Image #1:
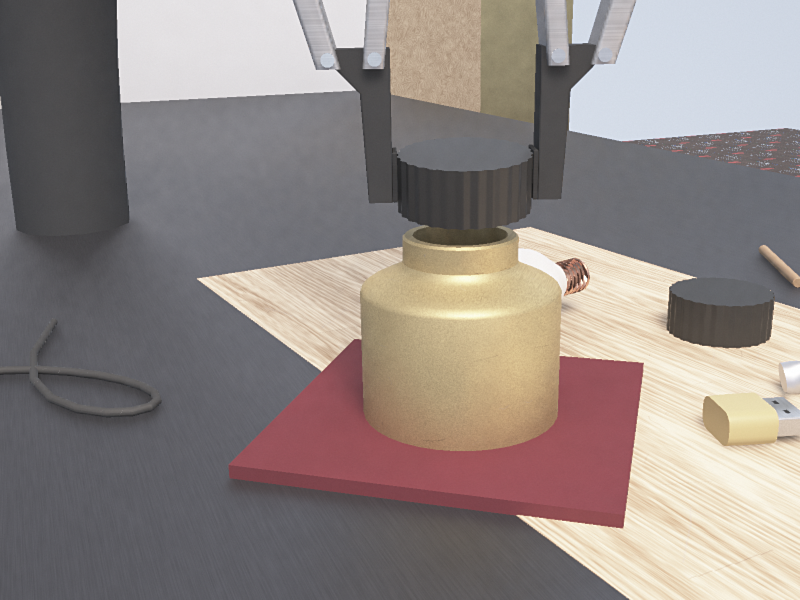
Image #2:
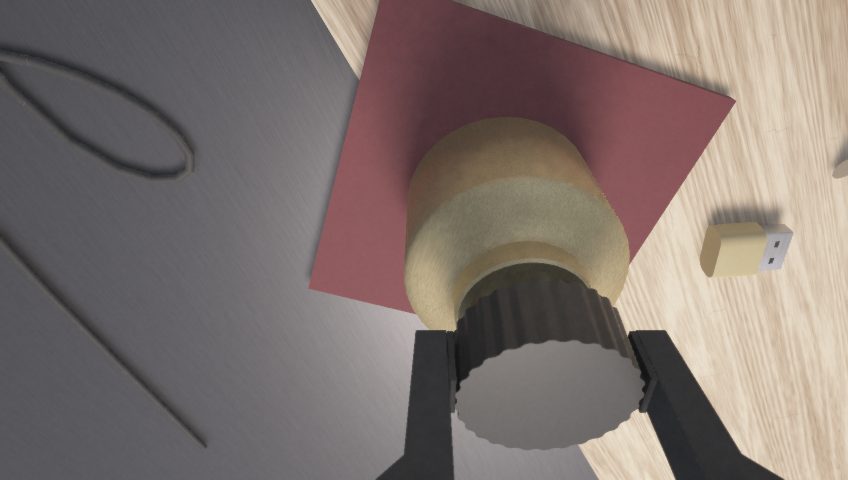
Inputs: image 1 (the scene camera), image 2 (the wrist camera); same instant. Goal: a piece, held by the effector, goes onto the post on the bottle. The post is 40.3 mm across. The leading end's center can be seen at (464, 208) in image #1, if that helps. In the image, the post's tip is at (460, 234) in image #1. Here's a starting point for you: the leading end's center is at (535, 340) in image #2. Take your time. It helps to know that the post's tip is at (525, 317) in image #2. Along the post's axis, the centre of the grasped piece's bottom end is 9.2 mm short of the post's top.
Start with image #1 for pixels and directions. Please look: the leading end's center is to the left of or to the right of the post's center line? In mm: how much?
1 mm right
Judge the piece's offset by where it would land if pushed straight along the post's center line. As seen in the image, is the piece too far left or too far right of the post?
Too far right
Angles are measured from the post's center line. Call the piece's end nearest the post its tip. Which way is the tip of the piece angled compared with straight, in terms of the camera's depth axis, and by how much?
Away from the camera, 6°
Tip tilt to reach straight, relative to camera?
6° toward the camera.
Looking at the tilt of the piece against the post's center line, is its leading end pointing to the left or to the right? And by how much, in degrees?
0°
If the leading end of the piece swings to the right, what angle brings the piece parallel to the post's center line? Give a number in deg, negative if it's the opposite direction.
0
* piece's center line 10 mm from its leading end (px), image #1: (464, 180)
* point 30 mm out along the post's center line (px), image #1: (460, 147)
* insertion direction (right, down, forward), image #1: [0.02, 0.96, 0.29]
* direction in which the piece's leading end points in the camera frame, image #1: [0.02, 0.92, 0.39]
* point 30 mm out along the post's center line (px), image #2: (545, 400)
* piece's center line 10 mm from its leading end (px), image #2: (541, 370)
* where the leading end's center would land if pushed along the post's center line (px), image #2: (530, 317)
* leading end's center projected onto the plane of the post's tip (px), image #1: (464, 234)
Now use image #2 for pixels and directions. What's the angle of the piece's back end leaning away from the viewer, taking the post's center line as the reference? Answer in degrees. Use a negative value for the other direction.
6
